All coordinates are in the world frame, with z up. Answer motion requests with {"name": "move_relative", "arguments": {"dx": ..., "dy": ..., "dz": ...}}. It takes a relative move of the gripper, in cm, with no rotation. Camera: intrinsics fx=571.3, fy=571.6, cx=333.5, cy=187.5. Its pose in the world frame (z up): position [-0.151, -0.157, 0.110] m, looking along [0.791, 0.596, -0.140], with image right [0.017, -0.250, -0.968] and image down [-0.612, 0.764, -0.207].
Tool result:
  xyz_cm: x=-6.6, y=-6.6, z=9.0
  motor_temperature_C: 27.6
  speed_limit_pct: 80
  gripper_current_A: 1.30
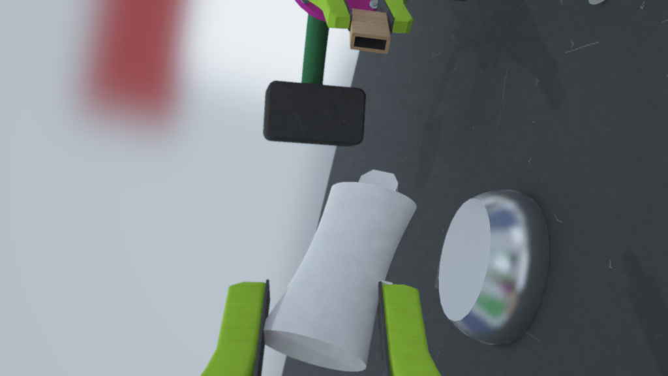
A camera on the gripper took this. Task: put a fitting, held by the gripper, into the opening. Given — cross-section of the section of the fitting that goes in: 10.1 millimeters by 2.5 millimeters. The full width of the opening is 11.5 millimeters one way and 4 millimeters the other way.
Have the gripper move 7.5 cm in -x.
{"name": "move_relative", "arguments": {"dx": -7.5, "dy": 0.0, "dz": 0.0}}
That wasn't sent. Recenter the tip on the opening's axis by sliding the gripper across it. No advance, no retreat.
{"name": "move_relative", "arguments": {"dx": 0.0, "dy": -0.7, "dz": 0.3}}
